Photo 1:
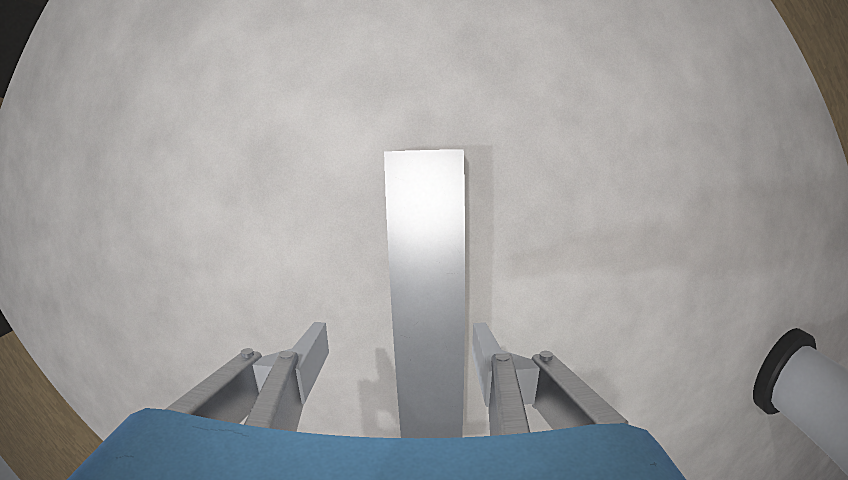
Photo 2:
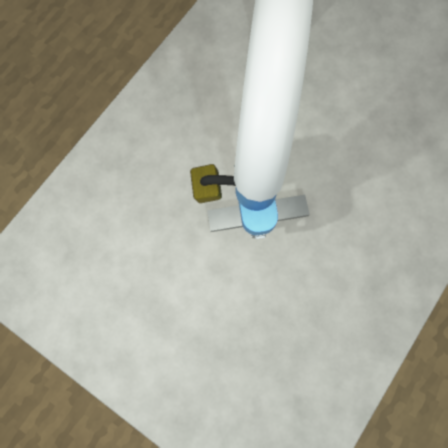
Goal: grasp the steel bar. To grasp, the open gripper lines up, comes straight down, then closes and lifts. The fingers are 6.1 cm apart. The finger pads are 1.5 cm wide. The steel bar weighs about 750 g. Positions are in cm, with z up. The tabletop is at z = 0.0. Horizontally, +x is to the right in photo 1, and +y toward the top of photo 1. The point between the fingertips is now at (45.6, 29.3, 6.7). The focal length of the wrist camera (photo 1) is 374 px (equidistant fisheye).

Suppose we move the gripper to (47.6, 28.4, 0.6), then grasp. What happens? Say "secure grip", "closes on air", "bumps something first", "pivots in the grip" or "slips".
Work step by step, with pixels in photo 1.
Open fingertips: (386, 306) and (491, 305)
Their height above the table: 0.6 cm
Way in: clear.
The fingers overlap it by 0.6 cm from their tips.
Width at the pads: 4.0 cm
Once gripped, the pads press on it head-on.
Weight: about 750 g
Center of mass: (428, 320), 0.9 cm horizontally from the middle of where it's gripped
The pads can hold that.
Answer: secure grip
